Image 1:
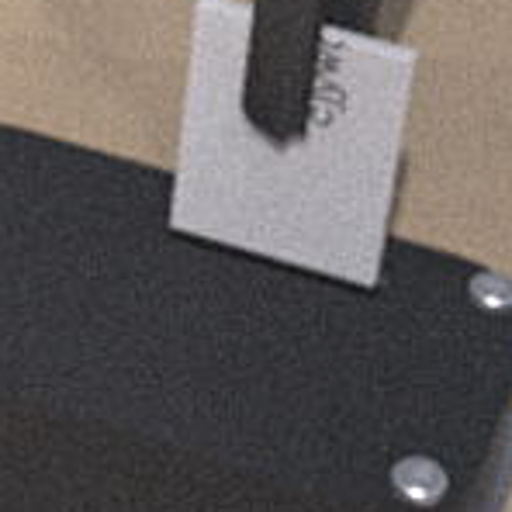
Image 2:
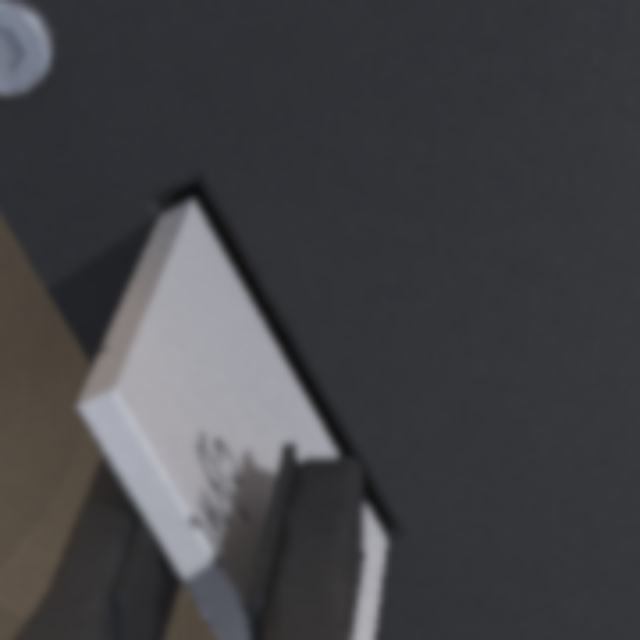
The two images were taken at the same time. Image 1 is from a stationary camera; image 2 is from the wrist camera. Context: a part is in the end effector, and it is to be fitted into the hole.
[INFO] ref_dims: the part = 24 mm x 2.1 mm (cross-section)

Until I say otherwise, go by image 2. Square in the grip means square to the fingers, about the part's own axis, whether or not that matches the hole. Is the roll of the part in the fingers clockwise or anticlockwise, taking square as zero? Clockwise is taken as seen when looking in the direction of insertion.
Anticlockwise
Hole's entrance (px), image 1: [274, 257]
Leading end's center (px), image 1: [273, 251]
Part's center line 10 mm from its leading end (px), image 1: [283, 184]
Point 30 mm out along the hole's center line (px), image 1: [304, 48]
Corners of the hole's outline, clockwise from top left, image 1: [176, 220], [382, 281], [375, 297], [167, 234]
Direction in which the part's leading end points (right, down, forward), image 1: [-0.01, 0.79, 0.61]
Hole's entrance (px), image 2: [278, 372]
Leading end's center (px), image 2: [276, 380]
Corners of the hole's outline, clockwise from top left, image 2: [154, 203], [197, 182], [395, 532], [354, 551]
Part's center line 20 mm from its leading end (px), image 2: [243, 509]
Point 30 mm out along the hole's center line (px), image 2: [225, 577]
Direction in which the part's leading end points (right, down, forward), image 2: [0.00, -0.40, 0.92]
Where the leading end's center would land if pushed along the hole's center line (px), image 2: [278, 376]
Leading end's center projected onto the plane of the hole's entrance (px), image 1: [272, 256]
